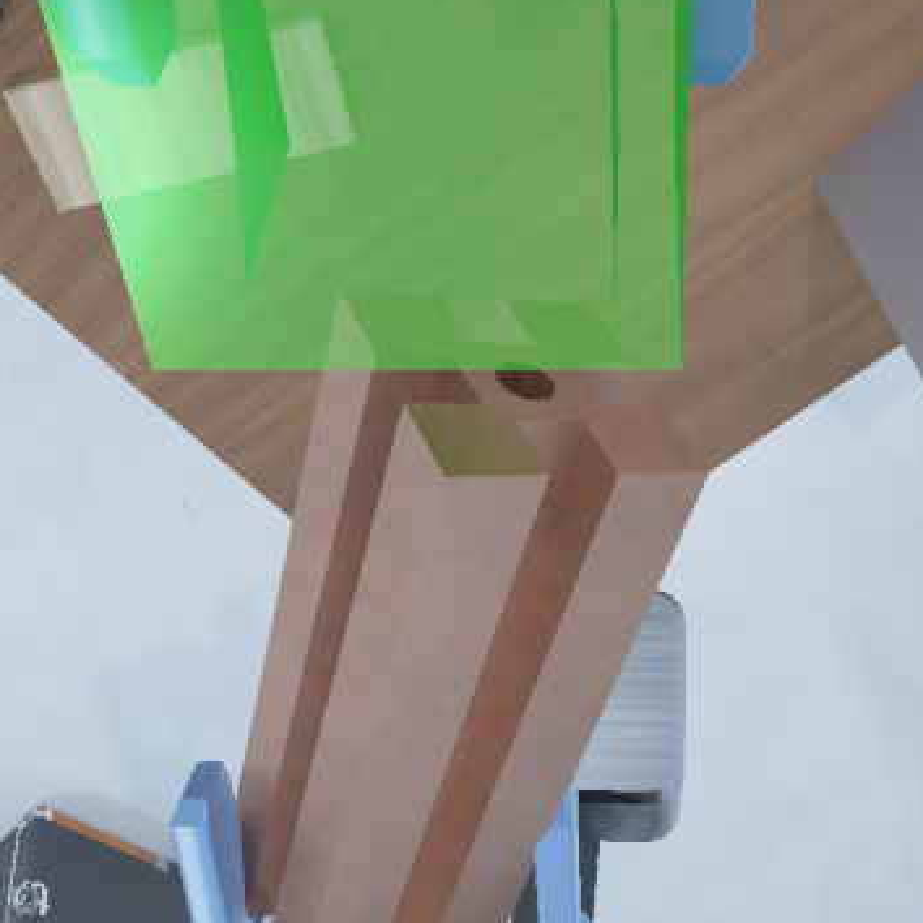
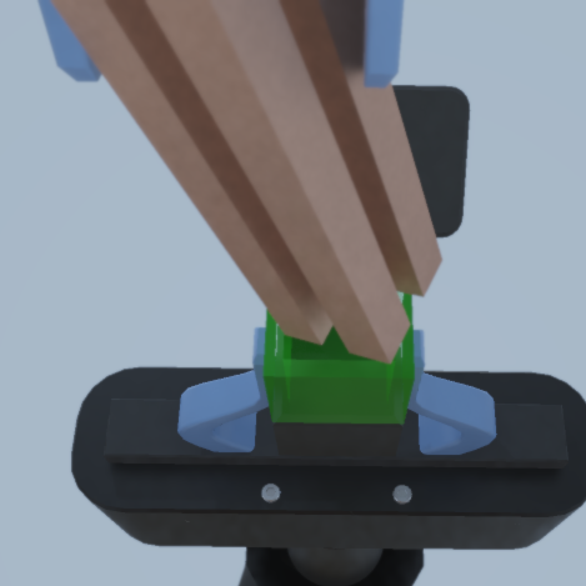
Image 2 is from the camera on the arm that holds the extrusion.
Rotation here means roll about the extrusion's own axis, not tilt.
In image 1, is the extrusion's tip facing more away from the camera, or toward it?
Toward

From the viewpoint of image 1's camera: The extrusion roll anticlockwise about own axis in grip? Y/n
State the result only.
Yes
